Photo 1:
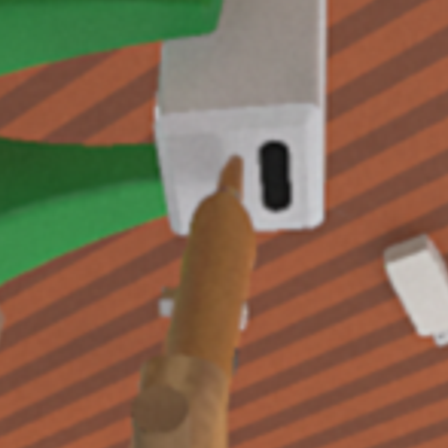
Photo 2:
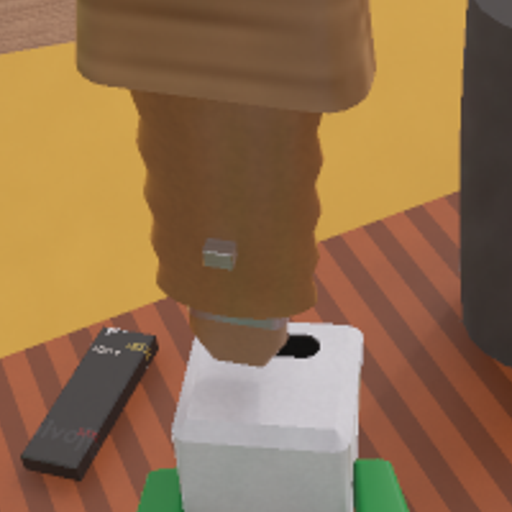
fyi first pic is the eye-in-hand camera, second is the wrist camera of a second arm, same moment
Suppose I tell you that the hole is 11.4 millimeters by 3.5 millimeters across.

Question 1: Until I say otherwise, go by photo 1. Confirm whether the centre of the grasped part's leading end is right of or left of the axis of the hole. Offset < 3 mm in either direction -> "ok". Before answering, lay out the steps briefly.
Leading end at [235, 174], hole at [275, 177]
Gap along the axis ≈ 2.0 mm
Pushed straight in, it lands at [236, 162]
Its miss has a component of 39.4 px left
Scale that way ≈ 8.07 px/mm
Offset = 39.4 / 8.07 = 4.9 mm
Answer: left

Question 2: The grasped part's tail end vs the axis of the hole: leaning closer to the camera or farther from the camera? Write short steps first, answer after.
If it were straight, the grasped part would be seen about 43° from end-on
It's seen about 46° from end-on
Its tail end leans 46 - 43 = 3° farther from the camera, so its leading end points closer to the camera
Answer: farther

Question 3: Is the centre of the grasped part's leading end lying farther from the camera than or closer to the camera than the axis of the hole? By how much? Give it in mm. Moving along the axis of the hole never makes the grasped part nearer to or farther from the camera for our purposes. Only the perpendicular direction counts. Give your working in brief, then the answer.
Photo 1: leading end at [235, 174], hole at [275, 177]
Photo 2: leading end at [239, 357], hole at [269, 344]
Let g be the gap along the axis, d the offset away from photo 1's camera, and s the offset to the right in photo 1
s ≈ -4.9 mm
In photo 1 it looks -0.3 mm out along the axis: 0.68 g + 0.73 d + 0.02 s = -0.3
In photo 2 it looks -3.4 mm across the axis (right is positive): 0.97 d + 0.26 s = -3.4
Solving: g = 2.1 mm, d = -2.2 mm
Answer: closer, 2.2 mm

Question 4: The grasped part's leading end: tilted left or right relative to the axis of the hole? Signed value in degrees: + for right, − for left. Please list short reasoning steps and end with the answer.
Leading end at [235, 174]
30 mm back along its center line: [196, 372]
If it were straight, that would be at [224, 366]
The difference has a component of 28.5 px left
At about 8.84 px/mm, that's 28.5 / 8.84 = 3.2 mm
Its tail end leans asin(3.2 / 30) = 6° that way, so its leading end points right
Answer: 6
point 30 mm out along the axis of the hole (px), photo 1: [267, 366]
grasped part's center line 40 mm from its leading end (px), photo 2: [222, 31]
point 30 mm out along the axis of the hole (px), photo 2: [260, 104]
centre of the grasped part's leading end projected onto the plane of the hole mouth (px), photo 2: [240, 370]

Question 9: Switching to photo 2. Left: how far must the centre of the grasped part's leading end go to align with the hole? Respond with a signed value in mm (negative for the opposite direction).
-3.5

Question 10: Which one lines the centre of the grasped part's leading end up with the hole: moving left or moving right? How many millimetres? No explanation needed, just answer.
right, 3.5 mm
